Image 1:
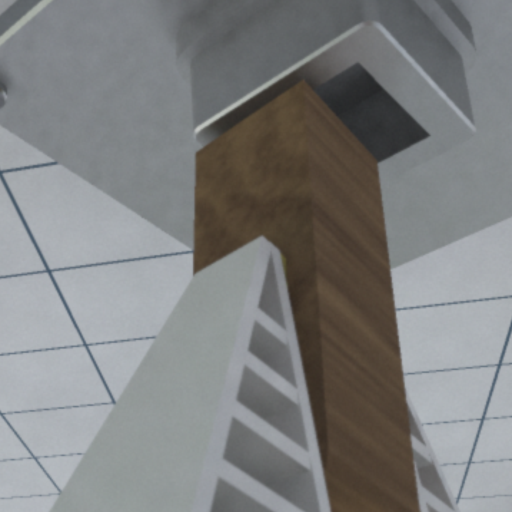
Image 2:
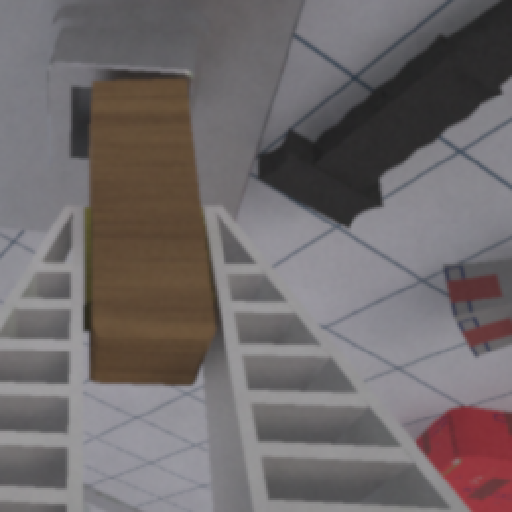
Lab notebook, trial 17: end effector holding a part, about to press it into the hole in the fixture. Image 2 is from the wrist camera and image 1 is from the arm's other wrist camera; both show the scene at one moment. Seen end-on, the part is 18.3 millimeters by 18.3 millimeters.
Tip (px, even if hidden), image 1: (285,151)
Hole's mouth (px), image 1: (333,135)
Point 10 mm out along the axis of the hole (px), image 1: (340,192)
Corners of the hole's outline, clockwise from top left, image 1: (236,135), (358,62), (430,135), (313,197)
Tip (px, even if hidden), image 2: (134,112)
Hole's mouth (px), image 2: (114,126)
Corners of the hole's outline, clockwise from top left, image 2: (71,85), (165,92), (154,164), (69,157)
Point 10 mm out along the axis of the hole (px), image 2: (108,157)
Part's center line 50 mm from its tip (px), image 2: (144,312)
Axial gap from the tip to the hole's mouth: 1.8 mm
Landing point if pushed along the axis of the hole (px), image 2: (135,107)
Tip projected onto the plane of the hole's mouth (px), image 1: (284,141)
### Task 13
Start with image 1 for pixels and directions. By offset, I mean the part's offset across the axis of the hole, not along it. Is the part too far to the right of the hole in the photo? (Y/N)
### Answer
N
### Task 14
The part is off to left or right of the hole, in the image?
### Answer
Left
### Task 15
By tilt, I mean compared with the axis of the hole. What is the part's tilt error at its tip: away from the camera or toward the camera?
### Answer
The tip is off by 9° away from the camera.
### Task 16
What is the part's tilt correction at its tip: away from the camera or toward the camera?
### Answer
The tip needs 9° toward the camera.
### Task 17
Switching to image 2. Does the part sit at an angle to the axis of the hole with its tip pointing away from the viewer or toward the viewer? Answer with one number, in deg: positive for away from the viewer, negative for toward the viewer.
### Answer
-3
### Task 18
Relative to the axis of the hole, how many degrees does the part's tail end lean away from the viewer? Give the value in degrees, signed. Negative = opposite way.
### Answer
+3
